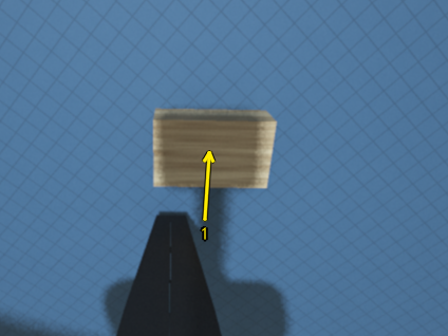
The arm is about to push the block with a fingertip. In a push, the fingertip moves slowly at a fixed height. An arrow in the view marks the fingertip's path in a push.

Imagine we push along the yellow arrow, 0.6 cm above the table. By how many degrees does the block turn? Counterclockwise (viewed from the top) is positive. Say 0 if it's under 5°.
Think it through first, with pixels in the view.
The push goes from [204, 219] to [209, 152].
In the view, it goes mostly up.
The center of mass is at [210, 147].
The push's line passes through the center of mass.
Pushing up, through the center of mass, slides it with almost no turn.
Answer: 0
